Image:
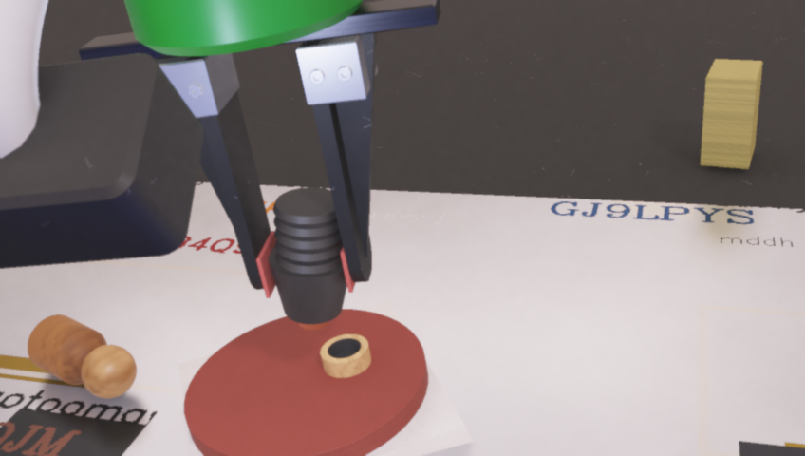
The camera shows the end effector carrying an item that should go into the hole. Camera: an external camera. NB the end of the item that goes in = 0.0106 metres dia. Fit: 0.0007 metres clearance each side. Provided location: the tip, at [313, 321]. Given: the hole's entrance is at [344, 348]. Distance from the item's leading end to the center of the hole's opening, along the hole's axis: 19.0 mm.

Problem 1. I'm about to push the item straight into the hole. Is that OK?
No. Swing the item's back end 9° left and 2° to the far side, pivoting on its tip. Move the item 8 mm right and 9 mm to the far side. Then push it straight in.

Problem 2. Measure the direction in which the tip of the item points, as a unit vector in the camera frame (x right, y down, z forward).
[-0.01, 0.89, 0.46]

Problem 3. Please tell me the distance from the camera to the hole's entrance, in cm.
33.4 cm

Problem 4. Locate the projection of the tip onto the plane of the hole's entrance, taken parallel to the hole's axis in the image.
[324, 367]
